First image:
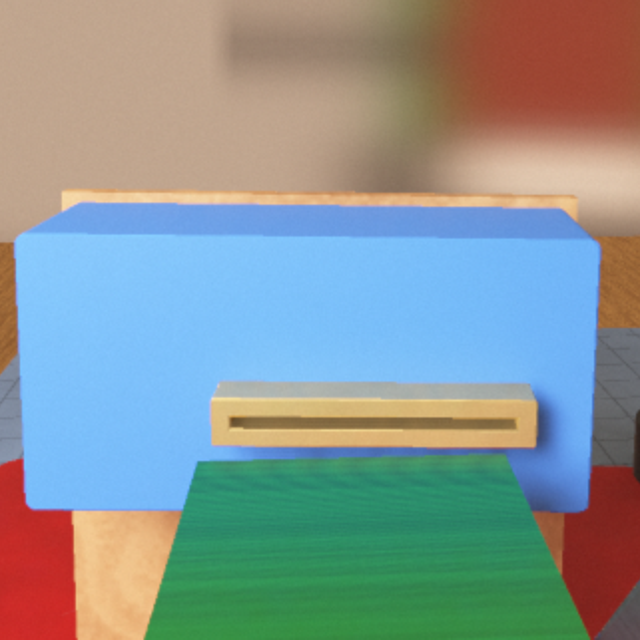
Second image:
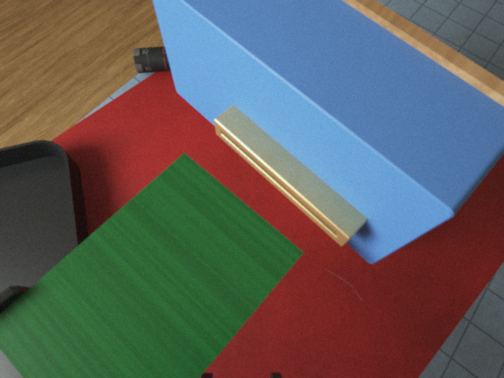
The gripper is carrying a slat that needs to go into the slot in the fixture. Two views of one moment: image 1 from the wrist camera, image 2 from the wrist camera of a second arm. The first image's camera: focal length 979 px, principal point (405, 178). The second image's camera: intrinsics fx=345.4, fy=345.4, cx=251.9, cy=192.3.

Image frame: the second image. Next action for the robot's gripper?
Swing the slat's back end 3° toward the top of the picture, pivoting on its leading end. Move the slat 3.8 mm toward the bottom of the picture and 3.2 mm toward the viewer. Then push it straight in.

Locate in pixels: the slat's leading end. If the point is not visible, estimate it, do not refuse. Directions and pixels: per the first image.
(353, 462)

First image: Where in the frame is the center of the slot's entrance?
(374, 423)

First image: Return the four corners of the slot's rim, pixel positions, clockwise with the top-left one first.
(229, 416), (518, 418), (518, 430), (229, 429)

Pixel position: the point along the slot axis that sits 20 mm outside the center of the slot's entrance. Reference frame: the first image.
(374, 461)

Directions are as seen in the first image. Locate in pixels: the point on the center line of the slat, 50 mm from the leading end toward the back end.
(363, 587)

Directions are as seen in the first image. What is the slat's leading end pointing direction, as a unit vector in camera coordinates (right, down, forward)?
[-0.09, -0.13, 0.99]

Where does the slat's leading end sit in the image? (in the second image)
(240, 200)

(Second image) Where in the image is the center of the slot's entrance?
(275, 181)

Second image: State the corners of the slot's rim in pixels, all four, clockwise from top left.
(221, 130), (338, 234), (336, 236), (221, 134)

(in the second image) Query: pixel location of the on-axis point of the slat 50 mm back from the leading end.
(149, 293)

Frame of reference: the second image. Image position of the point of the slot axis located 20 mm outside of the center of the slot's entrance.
(241, 212)

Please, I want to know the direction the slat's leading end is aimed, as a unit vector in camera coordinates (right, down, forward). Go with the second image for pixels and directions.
[0.66, -0.67, 0.33]

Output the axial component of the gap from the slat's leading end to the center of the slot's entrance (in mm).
16.0 mm

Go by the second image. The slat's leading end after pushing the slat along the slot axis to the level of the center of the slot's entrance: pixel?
(267, 176)

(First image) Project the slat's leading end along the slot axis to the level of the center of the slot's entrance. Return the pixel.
(355, 432)
